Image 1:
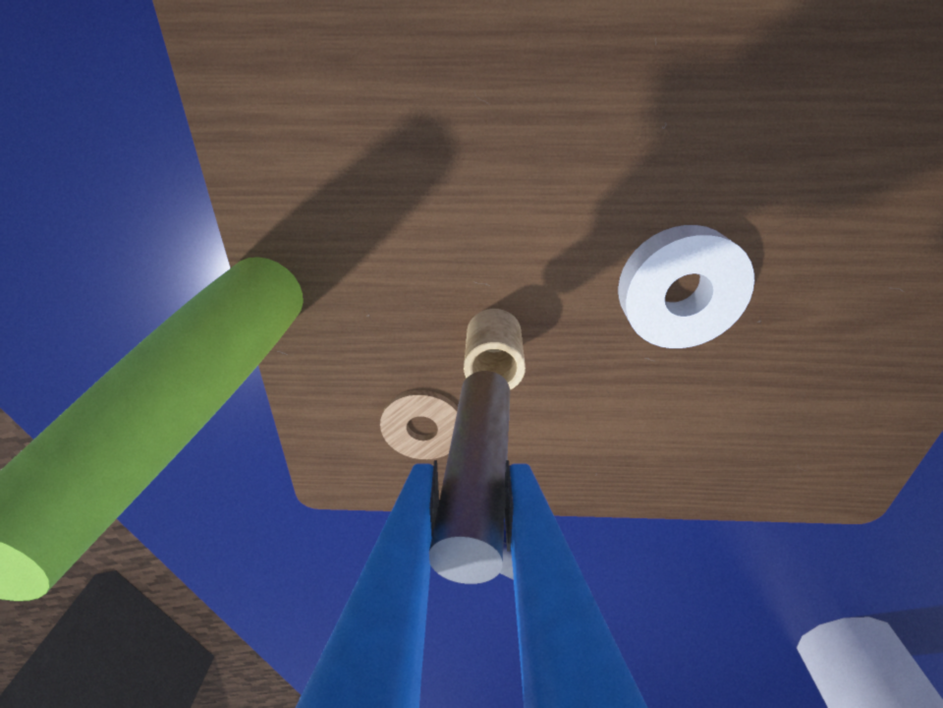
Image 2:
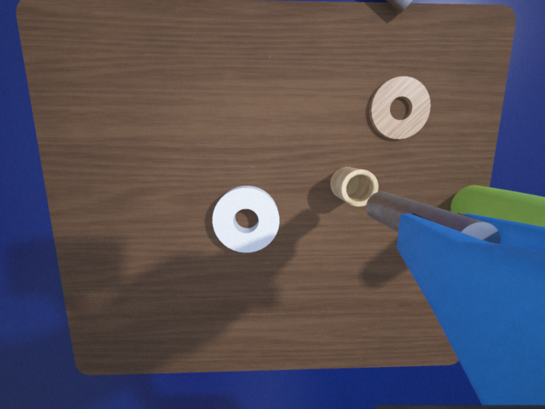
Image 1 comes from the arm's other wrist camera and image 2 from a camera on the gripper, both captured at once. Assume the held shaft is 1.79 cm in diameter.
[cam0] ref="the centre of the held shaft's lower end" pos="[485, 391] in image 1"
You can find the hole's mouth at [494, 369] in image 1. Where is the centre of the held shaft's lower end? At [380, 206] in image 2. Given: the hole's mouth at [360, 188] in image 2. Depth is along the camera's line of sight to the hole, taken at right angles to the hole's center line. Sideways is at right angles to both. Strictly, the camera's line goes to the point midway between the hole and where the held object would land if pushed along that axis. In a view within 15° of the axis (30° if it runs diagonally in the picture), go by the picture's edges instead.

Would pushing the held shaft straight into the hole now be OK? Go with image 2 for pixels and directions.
Not yet. Swing the held shaft's back end 3.5 deg to the near side, pivoting on its tip. Move the held shaft 5 mm toward the top of the picture and 6 mm to the near side. Then guide it straight in.
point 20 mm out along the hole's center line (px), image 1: [494, 397]
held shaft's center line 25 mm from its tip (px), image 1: [480, 436]
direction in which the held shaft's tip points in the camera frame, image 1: [0.10, -0.52, 0.85]
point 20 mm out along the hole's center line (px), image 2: [371, 192]
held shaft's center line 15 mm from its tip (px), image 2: [393, 211]
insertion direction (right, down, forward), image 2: [-0.03, -0.20, 0.98]
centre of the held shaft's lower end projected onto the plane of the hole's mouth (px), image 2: [364, 198]
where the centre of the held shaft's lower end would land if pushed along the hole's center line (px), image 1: [486, 354]
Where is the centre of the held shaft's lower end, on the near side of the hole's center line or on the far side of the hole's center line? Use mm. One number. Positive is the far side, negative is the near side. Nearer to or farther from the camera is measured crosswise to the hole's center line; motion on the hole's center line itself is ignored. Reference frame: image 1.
-7
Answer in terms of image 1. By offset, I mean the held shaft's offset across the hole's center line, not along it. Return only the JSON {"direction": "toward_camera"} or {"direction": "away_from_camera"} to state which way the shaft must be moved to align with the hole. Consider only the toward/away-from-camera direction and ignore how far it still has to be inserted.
{"direction": "away_from_camera"}
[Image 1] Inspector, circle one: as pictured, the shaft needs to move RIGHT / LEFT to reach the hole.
Right
